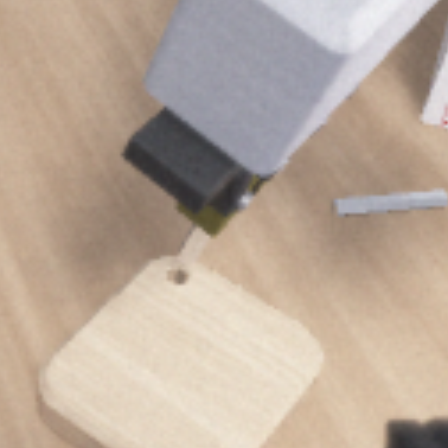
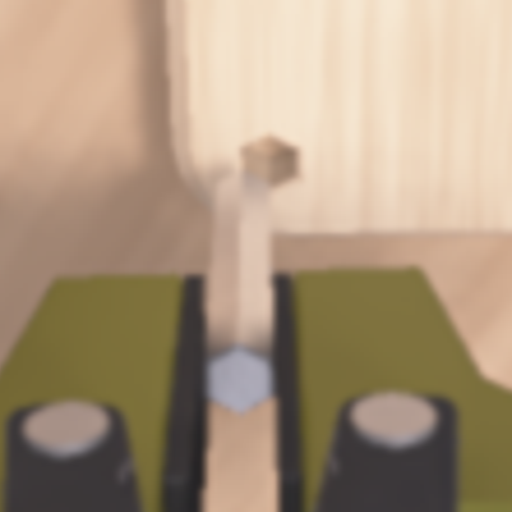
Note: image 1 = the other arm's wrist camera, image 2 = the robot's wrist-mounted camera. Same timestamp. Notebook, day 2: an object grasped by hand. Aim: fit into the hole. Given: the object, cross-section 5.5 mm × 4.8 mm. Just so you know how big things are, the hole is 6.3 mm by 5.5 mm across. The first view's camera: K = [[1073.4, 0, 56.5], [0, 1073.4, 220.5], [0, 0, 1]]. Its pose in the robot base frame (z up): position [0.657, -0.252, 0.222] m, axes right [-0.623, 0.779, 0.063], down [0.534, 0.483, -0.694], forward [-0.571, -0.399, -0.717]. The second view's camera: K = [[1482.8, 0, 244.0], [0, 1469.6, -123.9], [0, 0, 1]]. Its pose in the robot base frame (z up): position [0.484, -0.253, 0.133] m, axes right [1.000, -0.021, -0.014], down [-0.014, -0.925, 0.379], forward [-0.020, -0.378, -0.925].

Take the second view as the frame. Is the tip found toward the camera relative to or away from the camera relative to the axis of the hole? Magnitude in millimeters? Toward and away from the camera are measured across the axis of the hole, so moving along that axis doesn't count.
0.0 mm

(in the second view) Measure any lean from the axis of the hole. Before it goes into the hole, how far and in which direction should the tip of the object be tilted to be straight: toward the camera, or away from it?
13° toward the camera

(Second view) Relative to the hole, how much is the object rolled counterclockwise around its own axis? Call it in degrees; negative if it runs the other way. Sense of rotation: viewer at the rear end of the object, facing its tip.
1
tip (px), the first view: (185, 257)
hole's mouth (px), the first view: (177, 275)
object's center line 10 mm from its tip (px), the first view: (198, 236)
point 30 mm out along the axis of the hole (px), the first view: (194, 193)
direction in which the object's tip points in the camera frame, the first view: [-0.24, 0.56, 0.80]
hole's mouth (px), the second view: (269, 166)
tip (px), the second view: (243, 195)
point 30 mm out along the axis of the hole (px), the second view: (270, 381)
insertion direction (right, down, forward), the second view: [0.01, -0.38, 0.93]
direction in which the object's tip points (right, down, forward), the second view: [0.01, -0.15, 0.99]
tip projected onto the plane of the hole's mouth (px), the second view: (244, 166)
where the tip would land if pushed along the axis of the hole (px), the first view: (182, 269)

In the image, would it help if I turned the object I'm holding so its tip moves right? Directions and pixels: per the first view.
Yes

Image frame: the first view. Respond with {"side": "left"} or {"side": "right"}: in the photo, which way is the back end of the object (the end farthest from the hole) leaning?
{"side": "right"}

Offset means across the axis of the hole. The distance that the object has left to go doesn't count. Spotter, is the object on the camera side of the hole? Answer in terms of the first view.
No

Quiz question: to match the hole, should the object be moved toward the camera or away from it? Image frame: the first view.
Toward it
